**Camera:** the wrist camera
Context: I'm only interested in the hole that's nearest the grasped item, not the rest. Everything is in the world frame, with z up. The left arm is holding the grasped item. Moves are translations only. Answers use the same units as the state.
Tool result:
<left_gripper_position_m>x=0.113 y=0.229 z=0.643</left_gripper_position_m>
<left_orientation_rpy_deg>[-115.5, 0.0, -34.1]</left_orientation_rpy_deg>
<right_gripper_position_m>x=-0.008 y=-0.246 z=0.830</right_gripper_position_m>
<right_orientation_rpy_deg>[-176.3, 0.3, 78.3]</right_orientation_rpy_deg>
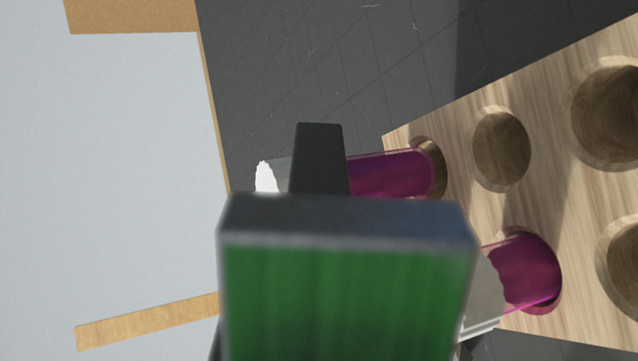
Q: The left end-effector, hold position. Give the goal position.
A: x=0.113 y=0.229 z=0.643
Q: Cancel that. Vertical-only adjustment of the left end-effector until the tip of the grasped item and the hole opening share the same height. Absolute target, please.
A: x=0.113 y=0.229 z=0.642
